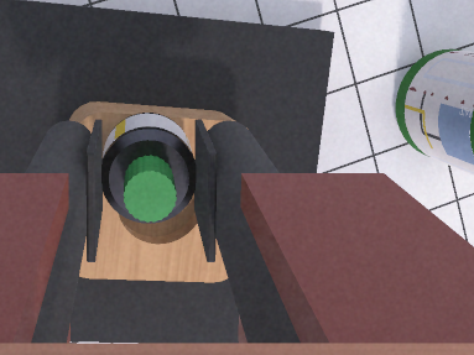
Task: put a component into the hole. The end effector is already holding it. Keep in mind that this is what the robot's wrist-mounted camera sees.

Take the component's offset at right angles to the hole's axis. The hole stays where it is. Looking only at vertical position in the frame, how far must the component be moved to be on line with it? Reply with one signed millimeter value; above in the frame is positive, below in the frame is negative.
-13 mm
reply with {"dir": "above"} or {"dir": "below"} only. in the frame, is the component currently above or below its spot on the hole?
{"dir": "above"}
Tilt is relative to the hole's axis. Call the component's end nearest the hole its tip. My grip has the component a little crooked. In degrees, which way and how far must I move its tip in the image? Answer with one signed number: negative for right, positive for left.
10°
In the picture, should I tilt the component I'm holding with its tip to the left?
Yes
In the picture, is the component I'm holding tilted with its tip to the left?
No
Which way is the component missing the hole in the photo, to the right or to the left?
It's missing it to the left.
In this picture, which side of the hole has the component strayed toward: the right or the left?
It has strayed toward the left.
